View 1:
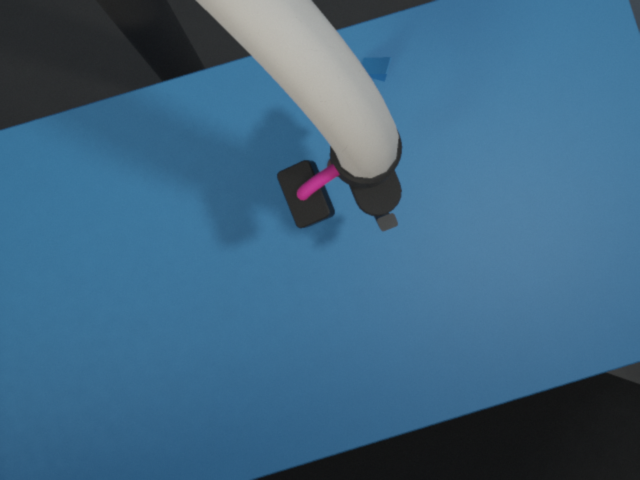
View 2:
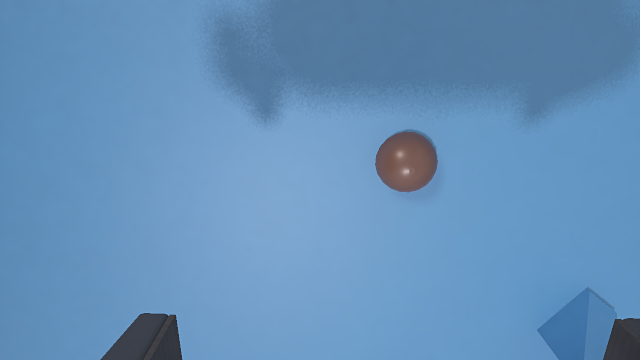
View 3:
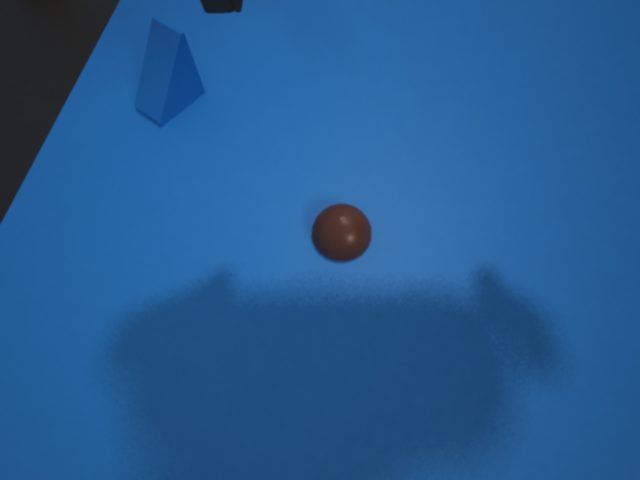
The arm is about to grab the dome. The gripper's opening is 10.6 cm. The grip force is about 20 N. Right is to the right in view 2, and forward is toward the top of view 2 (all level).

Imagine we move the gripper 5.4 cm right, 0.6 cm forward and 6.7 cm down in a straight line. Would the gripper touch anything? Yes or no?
No
